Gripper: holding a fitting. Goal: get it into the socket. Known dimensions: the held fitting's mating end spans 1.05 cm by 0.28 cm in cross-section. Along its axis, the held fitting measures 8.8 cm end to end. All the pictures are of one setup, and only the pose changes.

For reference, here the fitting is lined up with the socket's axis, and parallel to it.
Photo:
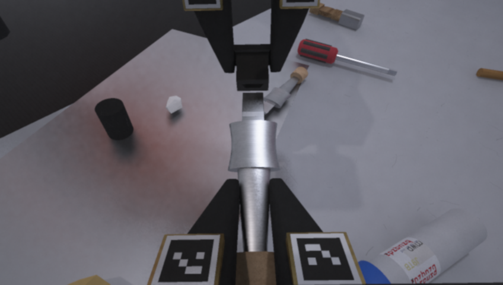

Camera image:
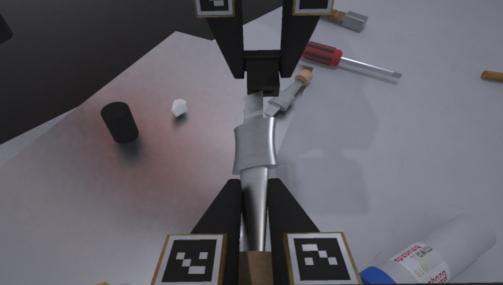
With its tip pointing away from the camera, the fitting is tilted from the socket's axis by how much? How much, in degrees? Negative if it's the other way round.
1
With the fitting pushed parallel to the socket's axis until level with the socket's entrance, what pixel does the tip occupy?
(254, 92)

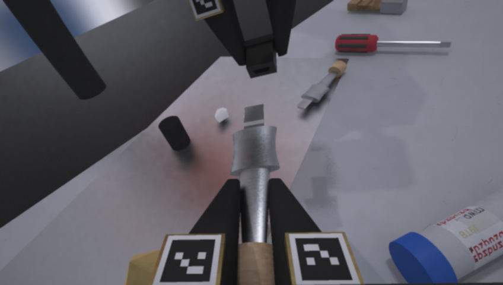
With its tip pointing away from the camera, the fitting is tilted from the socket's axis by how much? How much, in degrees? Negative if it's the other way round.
7
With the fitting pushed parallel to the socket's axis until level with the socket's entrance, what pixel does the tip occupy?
(255, 73)

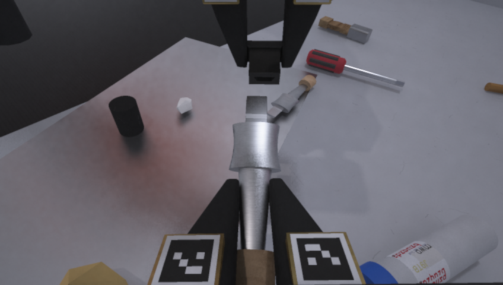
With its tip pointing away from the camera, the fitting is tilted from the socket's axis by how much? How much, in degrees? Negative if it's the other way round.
0
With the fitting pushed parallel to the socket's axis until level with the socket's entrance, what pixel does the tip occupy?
(257, 81)

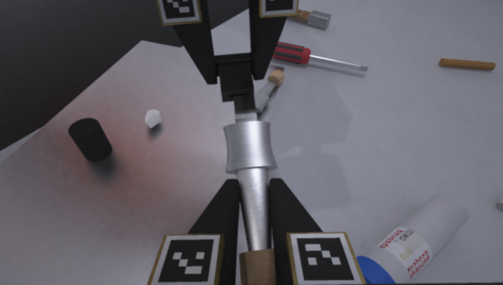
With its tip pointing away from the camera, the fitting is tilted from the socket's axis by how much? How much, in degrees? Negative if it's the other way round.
2
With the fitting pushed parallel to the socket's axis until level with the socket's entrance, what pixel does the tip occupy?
(243, 96)

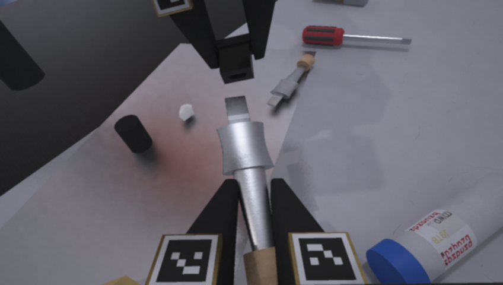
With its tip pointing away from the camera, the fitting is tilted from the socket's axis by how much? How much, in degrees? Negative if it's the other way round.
2
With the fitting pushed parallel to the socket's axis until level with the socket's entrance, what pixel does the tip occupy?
(233, 80)

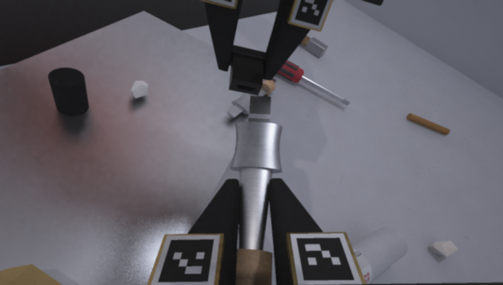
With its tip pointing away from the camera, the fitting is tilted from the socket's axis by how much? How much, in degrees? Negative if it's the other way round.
2
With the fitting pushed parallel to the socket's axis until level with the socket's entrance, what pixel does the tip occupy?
(260, 87)

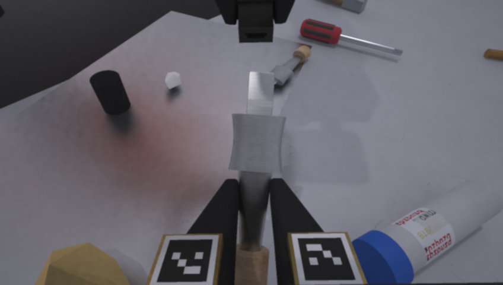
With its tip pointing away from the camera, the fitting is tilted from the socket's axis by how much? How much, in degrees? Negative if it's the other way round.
-27
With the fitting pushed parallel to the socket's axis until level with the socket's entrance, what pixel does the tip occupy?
(260, 28)
